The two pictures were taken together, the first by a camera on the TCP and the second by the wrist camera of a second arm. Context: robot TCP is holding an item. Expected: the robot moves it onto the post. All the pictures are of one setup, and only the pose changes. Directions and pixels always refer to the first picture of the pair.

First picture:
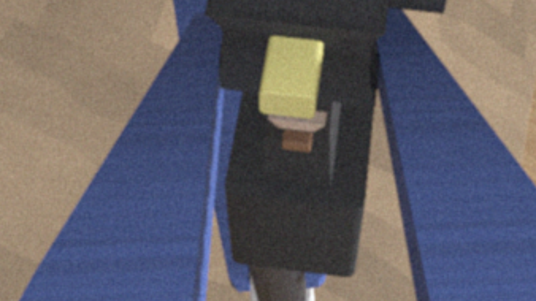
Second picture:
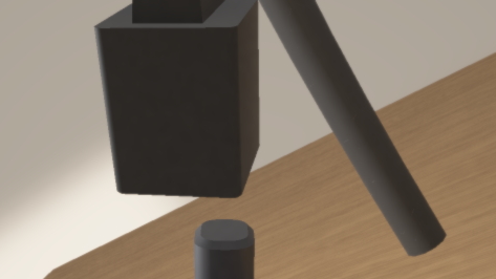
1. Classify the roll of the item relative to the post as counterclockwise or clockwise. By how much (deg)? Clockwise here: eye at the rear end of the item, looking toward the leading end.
10 degrees clockwise

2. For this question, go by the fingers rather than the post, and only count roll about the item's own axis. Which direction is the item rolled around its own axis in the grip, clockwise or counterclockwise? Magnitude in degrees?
10 degrees clockwise

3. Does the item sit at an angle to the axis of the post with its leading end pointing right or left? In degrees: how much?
3 degrees left

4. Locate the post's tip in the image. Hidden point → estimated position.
(272, 226)

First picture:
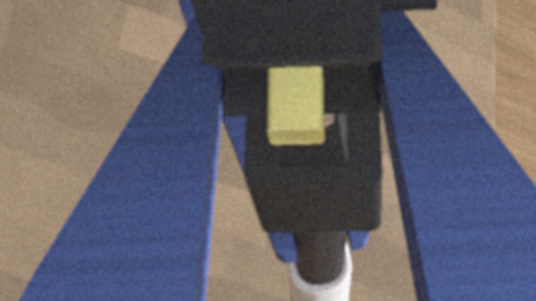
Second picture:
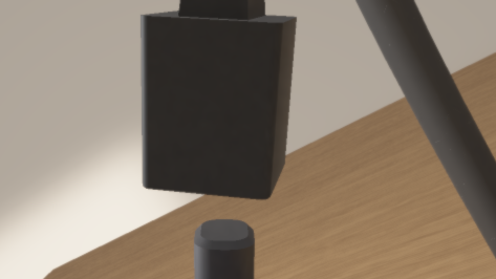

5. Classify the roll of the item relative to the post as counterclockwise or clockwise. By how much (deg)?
10 degrees clockwise

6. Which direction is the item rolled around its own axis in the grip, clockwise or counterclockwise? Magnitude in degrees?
2 degrees clockwise

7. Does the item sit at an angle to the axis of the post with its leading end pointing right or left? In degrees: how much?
3 degrees right

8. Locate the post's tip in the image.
(316, 192)

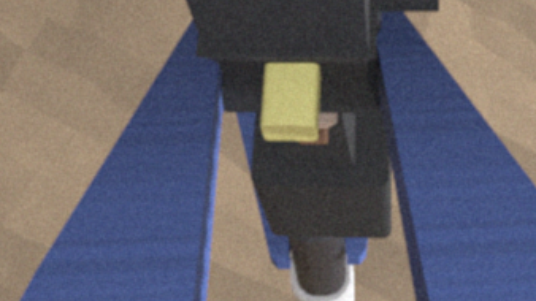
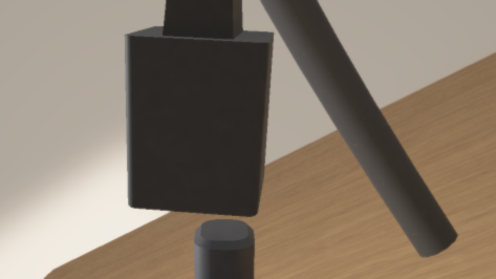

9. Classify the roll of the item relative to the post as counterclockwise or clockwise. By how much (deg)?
5 degrees clockwise

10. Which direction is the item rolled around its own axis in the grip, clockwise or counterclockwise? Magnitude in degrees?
5 degrees clockwise

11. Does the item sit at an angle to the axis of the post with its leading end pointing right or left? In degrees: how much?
2 degrees right

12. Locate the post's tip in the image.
(313, 200)
